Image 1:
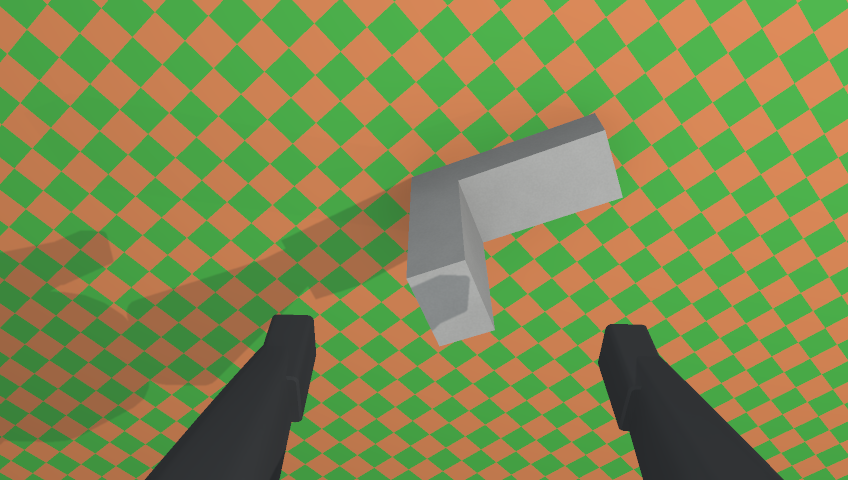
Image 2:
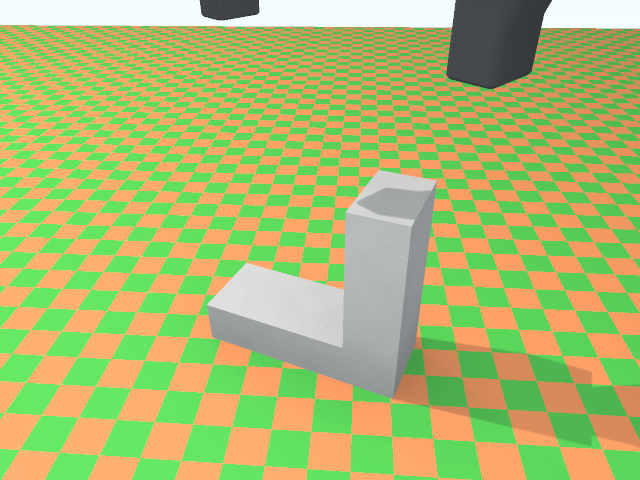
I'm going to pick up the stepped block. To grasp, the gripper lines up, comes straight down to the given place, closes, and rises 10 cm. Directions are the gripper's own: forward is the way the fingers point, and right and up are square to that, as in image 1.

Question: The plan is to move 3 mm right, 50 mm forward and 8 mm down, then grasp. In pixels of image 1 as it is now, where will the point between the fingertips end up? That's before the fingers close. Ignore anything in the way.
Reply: (459, 252)

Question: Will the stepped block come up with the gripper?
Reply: No

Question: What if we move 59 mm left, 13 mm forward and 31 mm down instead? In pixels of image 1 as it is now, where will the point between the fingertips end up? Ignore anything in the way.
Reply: (228, 392)

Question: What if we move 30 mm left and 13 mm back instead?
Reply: (316, 378)

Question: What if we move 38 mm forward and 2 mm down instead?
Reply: (451, 257)

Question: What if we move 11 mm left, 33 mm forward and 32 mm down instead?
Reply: (409, 349)
